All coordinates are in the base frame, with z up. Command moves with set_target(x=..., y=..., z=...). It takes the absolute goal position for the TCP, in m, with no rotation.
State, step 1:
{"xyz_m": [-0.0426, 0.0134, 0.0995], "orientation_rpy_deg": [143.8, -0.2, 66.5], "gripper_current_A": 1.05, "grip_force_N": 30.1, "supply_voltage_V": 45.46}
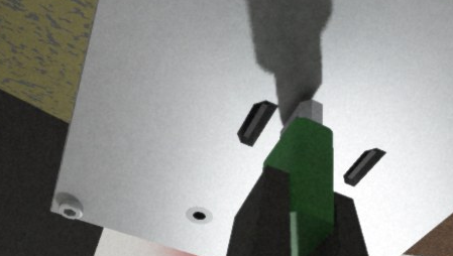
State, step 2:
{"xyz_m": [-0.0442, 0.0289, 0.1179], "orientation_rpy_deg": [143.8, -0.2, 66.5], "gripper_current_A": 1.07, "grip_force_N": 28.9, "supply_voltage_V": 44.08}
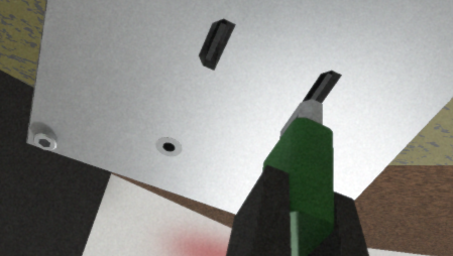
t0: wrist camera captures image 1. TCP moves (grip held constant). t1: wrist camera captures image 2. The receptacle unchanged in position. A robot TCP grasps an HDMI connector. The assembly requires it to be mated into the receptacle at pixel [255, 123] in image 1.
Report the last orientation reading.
[143.8, -0.2, 66.5]

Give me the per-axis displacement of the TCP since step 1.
[-0.0016, 0.0155, 0.0184]

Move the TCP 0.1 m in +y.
set_target(x=-0.0442, y=0.1289, z=0.1179)
